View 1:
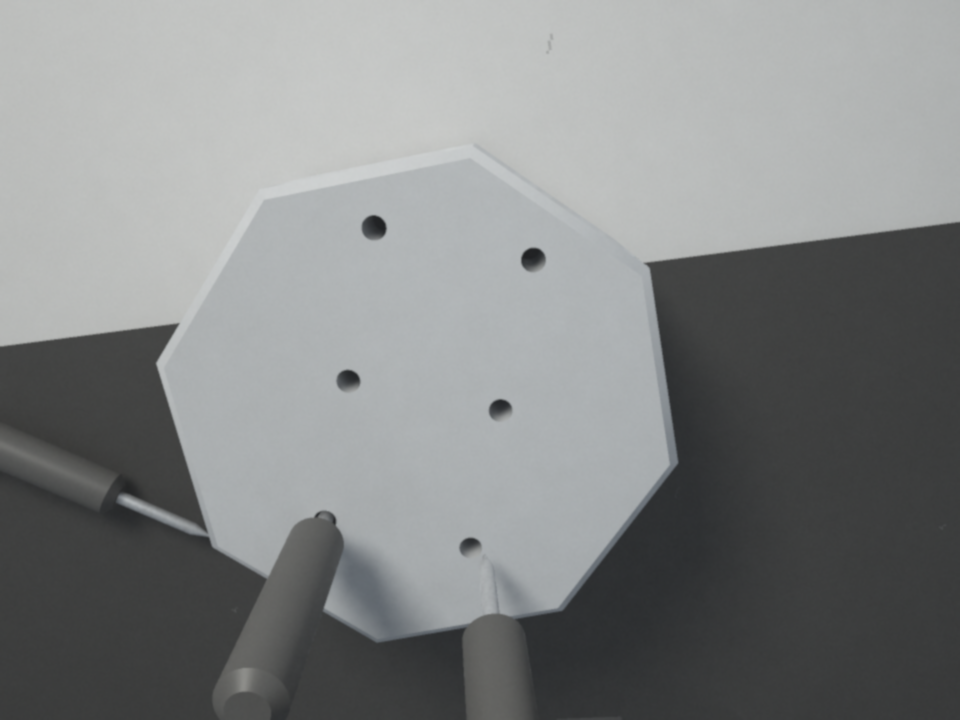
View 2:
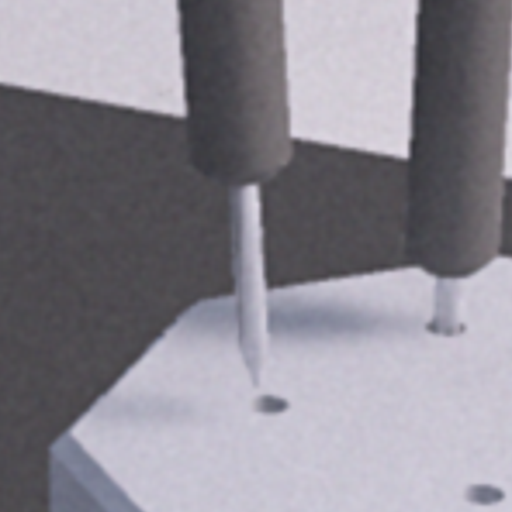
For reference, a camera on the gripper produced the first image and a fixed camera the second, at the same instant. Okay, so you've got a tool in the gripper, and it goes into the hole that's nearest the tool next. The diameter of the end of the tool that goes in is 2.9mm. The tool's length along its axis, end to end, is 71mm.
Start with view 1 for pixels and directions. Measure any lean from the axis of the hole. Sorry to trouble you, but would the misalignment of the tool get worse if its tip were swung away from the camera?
No

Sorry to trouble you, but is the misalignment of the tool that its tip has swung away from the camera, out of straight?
No

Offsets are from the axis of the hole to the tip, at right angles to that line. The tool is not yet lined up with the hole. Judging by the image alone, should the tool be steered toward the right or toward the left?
Toward the left

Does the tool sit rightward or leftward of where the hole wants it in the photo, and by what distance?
Rightward, 3 mm

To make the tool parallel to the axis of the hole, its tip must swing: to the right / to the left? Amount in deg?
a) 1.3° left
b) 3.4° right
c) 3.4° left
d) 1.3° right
b

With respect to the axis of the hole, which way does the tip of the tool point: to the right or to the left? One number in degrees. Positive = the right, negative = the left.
-3.4
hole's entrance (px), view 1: (470, 547)
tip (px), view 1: (484, 555)
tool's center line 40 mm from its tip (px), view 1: (501, 707)
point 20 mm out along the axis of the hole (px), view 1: (469, 604)
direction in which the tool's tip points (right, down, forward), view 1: [-0.05, -0.33, 0.94]
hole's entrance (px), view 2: (268, 404)
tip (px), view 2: (256, 387)
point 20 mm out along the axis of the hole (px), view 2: (274, 222)
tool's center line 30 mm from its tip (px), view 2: (237, 107)
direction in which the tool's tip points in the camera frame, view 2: [0.06, 0.87, 0.49]
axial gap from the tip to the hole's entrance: 3 mm
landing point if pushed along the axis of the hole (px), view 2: (255, 414)
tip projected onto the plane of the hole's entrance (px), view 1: (484, 547)

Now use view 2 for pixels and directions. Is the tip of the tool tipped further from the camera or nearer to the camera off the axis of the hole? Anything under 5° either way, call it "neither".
neither

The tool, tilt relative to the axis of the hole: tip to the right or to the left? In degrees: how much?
right, 5.3°
